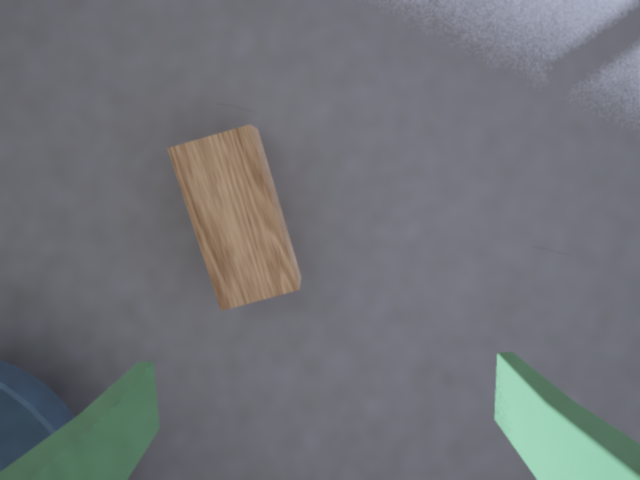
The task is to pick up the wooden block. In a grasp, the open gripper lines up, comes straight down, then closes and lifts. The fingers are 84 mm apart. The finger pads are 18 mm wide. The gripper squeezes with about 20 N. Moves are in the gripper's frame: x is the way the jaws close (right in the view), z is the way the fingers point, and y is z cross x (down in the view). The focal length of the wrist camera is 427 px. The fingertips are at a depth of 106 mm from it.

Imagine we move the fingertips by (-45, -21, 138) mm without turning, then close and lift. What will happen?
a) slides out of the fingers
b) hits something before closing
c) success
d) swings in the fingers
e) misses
c

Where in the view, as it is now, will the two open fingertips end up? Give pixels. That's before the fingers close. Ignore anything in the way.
(165, 233) and (315, 229)

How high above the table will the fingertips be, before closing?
8 mm
